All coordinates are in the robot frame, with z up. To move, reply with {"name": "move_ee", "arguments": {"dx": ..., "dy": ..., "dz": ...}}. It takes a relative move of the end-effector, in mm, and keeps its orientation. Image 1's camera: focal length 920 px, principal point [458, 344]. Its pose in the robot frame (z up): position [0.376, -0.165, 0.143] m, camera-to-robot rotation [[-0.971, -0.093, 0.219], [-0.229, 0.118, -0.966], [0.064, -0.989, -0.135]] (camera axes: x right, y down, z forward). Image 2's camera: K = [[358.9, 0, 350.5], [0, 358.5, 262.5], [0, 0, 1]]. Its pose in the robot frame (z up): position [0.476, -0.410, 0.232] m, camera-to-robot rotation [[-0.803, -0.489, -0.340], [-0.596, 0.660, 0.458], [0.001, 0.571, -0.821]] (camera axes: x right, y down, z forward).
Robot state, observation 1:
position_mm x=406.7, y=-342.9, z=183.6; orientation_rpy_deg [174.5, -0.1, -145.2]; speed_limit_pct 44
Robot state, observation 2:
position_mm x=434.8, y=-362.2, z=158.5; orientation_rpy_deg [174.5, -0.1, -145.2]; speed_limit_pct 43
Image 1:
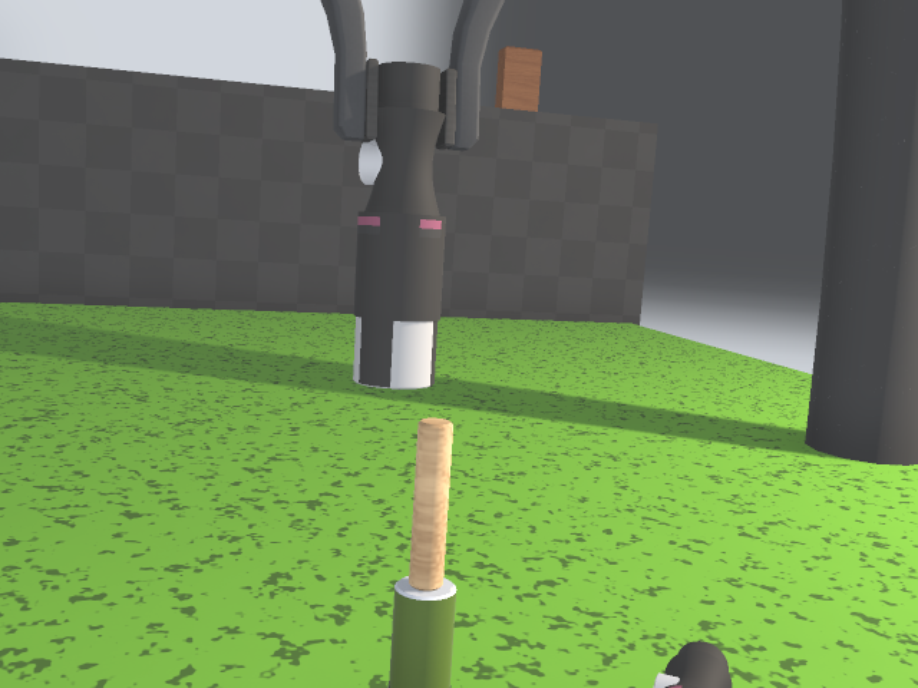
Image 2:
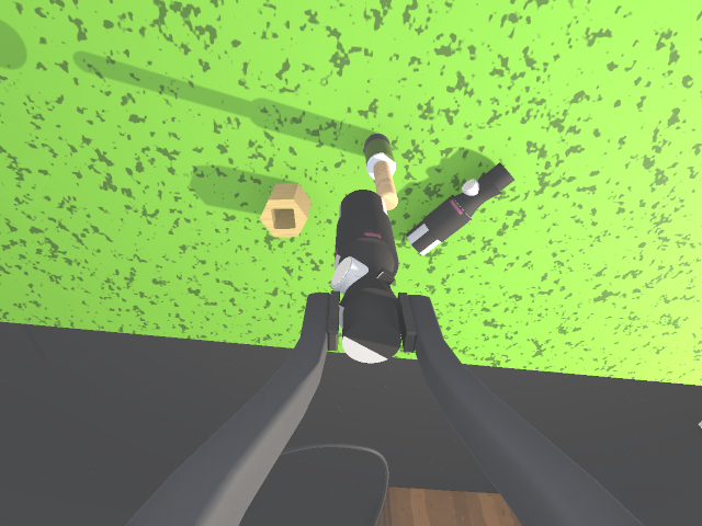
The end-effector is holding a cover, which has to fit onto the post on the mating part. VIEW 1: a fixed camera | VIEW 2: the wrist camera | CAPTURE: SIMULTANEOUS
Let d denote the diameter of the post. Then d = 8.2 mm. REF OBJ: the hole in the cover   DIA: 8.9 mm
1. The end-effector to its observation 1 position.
{"name": "move_ee", "arguments": {"dx": -28.1, "dy": 19.3, "dz": 25.1}}

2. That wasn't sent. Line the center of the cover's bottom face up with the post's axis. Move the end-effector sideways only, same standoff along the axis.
{"name": "move_ee", "arguments": {"dx": -8.8, "dy": -6.0, "dz": 0.0}}
